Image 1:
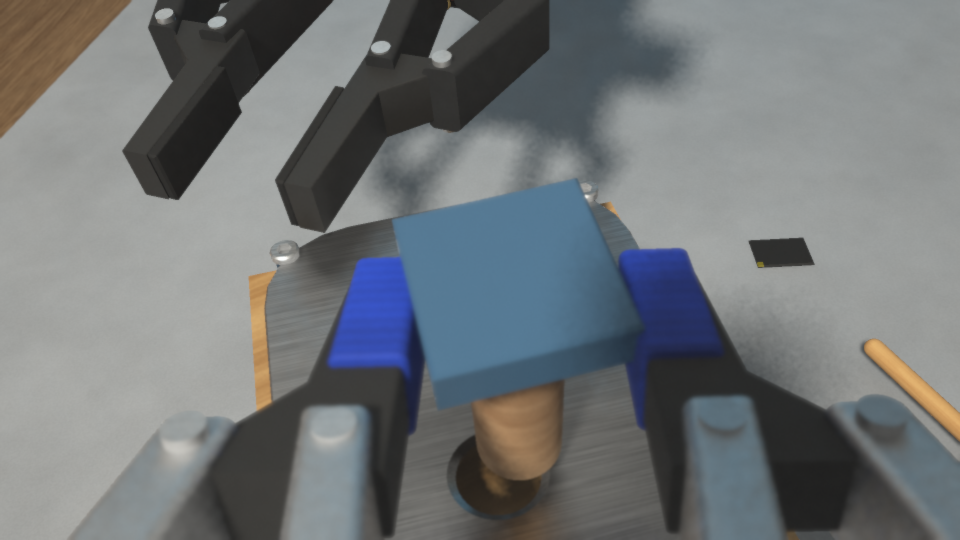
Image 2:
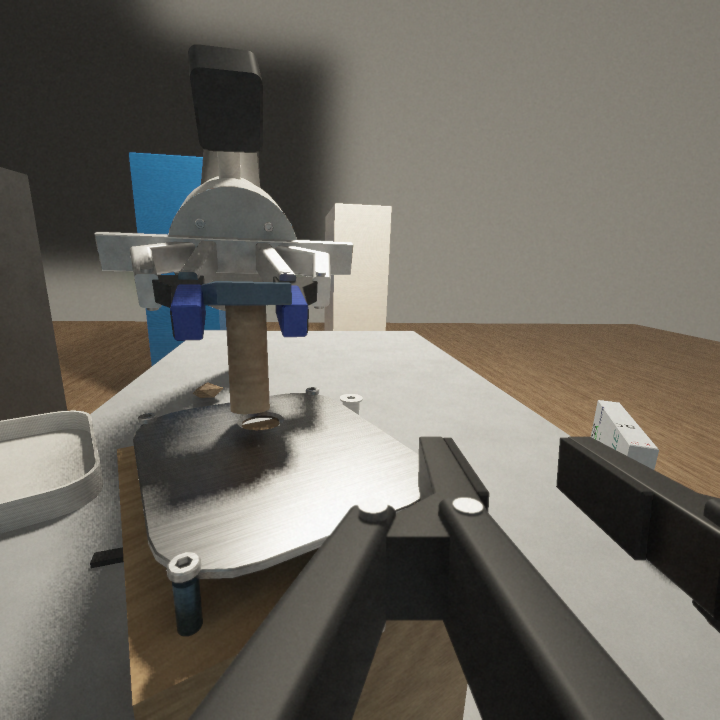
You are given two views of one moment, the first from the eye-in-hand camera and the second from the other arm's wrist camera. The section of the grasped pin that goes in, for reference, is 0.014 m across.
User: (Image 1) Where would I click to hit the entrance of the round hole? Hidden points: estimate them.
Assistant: [498, 472]

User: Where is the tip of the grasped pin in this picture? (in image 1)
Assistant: [519, 440]

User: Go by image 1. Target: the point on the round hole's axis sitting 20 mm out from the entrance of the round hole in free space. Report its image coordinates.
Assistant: [492, 401]

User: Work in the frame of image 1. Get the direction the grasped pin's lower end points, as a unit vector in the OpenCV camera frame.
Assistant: [0.06, 0.62, 0.79]

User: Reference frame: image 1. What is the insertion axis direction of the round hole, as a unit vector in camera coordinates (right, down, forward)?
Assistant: [0.06, 0.71, 0.70]

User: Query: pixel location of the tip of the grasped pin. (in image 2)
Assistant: [250, 409]

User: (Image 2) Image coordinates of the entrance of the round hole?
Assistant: [260, 420]

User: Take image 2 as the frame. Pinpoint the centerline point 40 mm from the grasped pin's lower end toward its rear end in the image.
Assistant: [245, 299]

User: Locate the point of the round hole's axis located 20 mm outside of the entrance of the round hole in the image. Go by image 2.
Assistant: [259, 370]

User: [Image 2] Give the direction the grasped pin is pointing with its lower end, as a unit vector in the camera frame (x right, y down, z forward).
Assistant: [0.01, 0.99, 0.14]

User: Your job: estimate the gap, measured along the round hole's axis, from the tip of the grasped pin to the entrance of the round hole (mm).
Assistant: 6.0 mm

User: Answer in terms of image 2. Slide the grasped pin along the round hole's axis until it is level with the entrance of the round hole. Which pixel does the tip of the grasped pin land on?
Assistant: [251, 424]

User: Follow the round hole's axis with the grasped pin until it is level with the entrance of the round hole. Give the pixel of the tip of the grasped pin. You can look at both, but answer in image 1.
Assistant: [519, 460]

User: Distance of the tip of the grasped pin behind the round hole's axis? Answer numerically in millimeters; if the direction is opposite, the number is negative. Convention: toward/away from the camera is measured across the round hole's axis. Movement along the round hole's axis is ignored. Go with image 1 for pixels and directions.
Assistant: 2.2

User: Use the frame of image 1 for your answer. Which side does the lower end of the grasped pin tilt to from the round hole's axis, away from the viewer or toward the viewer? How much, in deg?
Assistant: Away, 7°

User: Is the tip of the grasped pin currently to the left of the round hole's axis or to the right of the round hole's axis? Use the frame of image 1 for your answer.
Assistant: Right

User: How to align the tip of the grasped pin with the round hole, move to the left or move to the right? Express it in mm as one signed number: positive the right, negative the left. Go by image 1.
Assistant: -3.8

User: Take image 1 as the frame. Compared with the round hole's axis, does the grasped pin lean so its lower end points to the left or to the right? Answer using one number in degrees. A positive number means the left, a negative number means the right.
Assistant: 0
